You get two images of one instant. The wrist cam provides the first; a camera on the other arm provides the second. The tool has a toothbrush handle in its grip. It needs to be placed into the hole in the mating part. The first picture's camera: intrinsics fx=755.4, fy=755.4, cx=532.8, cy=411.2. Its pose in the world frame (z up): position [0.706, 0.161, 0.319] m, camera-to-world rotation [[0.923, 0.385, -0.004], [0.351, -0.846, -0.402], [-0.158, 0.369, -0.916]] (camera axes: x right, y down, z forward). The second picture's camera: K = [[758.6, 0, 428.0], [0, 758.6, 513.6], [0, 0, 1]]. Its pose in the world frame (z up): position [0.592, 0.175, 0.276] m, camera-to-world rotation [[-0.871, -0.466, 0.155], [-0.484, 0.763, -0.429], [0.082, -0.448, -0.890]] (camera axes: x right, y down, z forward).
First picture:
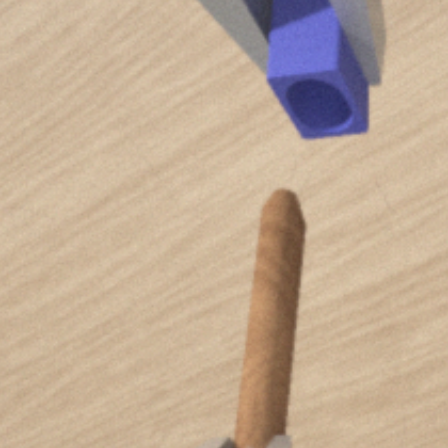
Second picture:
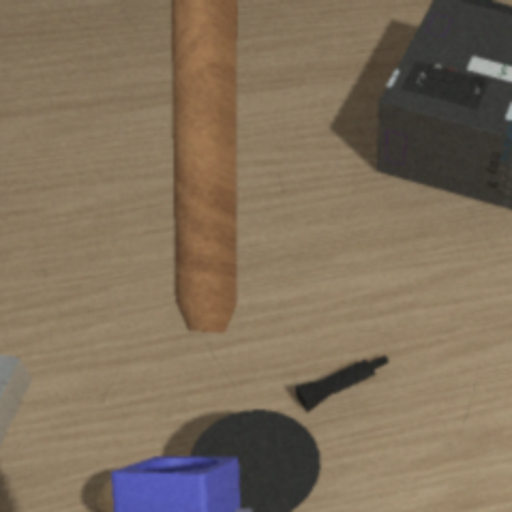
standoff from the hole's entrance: 19.6 mm
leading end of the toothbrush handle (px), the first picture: x=286, y=198

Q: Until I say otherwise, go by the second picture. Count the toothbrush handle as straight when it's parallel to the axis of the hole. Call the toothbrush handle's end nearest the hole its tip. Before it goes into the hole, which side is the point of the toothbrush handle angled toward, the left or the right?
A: It's angled toward the left.

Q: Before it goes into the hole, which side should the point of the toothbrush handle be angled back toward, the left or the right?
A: It should be angled back toward the right.
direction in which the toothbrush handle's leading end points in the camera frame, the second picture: [-0.06, 0.98, 0.21]

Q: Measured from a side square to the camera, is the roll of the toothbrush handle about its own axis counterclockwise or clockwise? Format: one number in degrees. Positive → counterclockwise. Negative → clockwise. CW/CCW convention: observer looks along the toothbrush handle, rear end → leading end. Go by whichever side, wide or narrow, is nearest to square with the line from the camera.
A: -29

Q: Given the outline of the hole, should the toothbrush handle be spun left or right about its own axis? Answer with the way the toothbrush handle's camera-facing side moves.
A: right

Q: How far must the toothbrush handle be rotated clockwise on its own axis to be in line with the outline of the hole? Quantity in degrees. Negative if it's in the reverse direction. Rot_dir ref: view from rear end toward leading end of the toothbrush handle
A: -11
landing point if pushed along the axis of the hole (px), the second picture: x=212, y=465
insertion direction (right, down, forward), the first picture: [-0.05, -0.95, 0.31]
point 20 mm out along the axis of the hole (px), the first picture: x=315, y=198
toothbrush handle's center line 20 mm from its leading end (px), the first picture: x=275, y=298
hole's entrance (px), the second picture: x=178, y=464
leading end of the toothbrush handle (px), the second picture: x=206, y=331
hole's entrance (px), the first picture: x=320, y=107

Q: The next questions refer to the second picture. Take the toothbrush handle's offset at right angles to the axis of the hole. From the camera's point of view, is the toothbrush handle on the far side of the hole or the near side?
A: The near side

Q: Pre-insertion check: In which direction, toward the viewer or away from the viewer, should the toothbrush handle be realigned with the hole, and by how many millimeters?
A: Away from the viewer, 2.0 mm
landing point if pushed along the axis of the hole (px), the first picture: x=292, y=109
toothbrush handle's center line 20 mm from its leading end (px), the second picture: x=206, y=184
